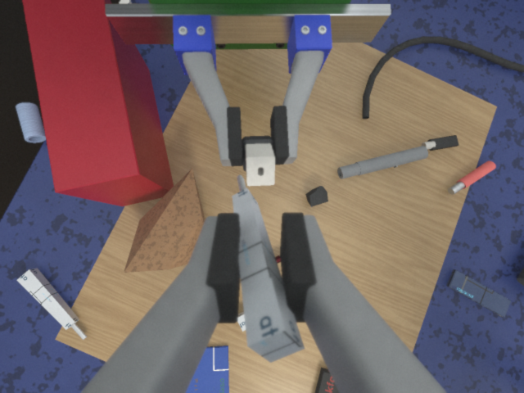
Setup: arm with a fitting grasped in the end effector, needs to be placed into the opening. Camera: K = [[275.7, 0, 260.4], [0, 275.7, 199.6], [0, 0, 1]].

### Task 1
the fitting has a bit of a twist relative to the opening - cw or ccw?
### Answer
ccw

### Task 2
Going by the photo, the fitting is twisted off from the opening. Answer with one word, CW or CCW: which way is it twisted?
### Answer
CCW

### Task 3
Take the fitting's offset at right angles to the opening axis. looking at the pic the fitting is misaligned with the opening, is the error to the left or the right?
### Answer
to the left

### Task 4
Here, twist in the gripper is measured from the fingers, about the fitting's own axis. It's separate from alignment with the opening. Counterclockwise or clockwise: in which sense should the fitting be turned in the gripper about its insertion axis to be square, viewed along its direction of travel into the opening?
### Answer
Clockwise

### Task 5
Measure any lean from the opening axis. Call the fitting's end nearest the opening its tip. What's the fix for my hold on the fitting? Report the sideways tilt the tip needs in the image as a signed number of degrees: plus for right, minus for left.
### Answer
6°

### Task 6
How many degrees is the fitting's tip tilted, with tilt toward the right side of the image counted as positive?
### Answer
-6°

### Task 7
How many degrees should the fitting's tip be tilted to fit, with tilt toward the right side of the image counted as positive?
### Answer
6°

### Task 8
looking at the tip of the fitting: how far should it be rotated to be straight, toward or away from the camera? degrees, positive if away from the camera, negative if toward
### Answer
+6°

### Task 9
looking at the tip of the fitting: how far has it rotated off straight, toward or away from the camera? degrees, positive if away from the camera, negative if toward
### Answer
-6°

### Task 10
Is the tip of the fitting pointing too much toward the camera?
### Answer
Yes
